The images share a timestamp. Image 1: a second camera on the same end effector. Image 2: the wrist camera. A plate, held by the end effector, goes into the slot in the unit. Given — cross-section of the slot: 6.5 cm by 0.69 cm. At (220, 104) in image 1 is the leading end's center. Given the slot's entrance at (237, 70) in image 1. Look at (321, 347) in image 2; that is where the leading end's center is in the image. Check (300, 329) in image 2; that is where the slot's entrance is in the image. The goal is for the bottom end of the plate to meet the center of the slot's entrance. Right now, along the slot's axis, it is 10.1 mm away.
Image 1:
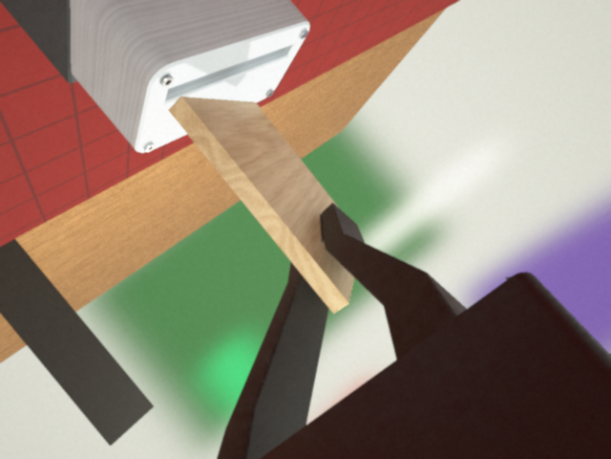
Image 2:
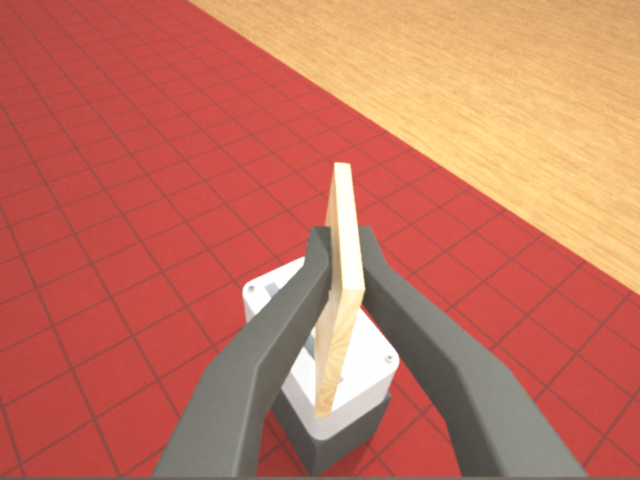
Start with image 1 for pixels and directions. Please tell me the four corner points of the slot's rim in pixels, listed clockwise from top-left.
(169, 89), (295, 44), (288, 56), (165, 103)
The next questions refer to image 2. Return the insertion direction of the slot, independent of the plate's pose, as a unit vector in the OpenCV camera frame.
[-0.05, 0.68, 0.73]
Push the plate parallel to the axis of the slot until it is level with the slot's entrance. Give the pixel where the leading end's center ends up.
(319, 357)
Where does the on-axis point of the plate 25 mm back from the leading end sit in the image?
(328, 311)
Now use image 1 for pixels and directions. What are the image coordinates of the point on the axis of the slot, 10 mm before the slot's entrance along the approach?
(254, 90)
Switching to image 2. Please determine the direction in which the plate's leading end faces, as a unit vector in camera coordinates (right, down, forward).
[-0.11, 0.74, 0.66]
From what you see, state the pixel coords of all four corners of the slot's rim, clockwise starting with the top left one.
(262, 285), (273, 280), (345, 379), (332, 387)
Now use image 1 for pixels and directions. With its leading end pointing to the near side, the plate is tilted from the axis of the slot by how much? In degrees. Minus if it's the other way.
6.1
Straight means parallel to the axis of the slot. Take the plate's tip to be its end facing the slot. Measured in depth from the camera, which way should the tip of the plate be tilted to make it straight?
Away from the camera
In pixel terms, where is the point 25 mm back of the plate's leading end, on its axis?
(265, 160)
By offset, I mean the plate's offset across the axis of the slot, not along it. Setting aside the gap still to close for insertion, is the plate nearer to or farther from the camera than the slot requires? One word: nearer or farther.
nearer
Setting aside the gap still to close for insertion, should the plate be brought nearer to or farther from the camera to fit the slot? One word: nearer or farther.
farther
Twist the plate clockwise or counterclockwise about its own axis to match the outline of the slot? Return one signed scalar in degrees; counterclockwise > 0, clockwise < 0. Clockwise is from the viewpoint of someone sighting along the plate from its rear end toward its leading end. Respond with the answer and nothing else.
33.3
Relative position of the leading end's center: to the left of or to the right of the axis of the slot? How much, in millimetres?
12.9 mm left
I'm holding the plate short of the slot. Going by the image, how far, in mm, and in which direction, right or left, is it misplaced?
12.9 mm, left
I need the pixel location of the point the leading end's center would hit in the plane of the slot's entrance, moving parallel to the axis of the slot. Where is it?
(202, 83)
